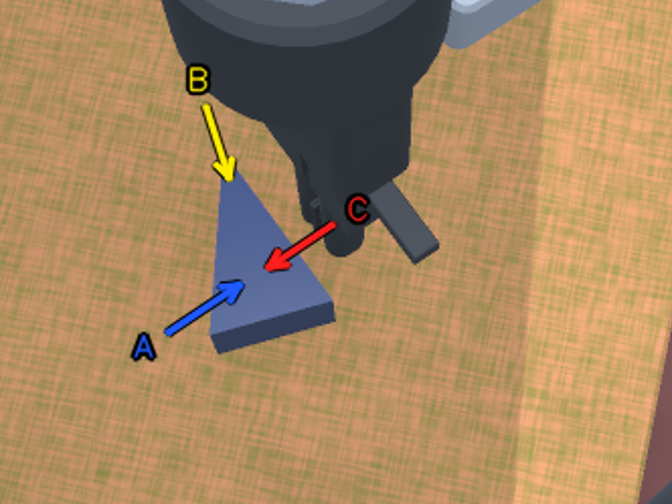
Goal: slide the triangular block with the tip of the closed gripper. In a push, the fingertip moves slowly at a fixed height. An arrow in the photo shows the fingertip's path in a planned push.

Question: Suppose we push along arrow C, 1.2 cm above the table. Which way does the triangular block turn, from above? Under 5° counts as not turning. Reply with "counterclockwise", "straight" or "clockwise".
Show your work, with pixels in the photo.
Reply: The push goes from (332, 224) to (269, 267).
In the photo, it goes mostly left.
The center of mass is at (258, 272).
The push's line passes through the center of mass.
Pushing left, through the center of mass, slides it with almost no turn.
Answer: straight
